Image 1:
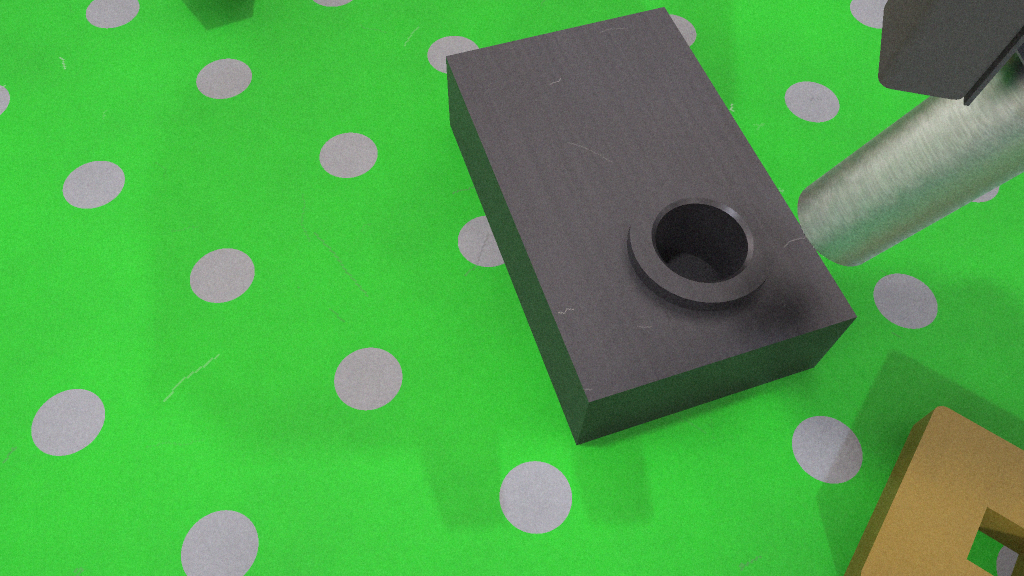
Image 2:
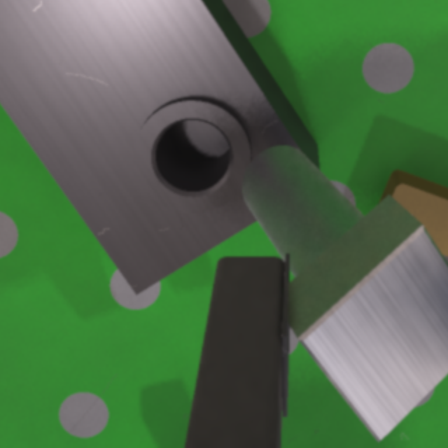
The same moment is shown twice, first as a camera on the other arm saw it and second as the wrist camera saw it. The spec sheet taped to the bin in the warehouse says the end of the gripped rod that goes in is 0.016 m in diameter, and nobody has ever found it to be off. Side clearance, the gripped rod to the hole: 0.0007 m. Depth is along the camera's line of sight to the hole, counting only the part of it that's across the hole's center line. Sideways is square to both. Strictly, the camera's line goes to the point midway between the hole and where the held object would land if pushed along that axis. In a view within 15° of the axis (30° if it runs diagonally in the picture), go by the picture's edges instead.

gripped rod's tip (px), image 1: (831, 226)
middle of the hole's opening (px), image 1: (702, 238)
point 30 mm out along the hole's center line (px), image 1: (747, 132)
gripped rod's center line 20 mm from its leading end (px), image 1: (924, 166)
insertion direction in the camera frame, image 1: [-0.03, 0.50, 0.87]
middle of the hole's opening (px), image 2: (192, 157)
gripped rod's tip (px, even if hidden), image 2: (276, 179)
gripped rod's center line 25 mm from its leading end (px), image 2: (320, 234)
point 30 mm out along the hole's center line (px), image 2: (170, 221)
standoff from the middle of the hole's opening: 11.6 mm
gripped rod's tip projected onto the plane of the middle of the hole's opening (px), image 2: (277, 157)
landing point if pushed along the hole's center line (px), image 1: (808, 262)

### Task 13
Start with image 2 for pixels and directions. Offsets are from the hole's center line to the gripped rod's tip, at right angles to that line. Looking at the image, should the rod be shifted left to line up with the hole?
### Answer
Yes

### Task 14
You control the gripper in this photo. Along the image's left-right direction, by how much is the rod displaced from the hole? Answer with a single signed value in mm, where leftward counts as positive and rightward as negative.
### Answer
-19.4 mm
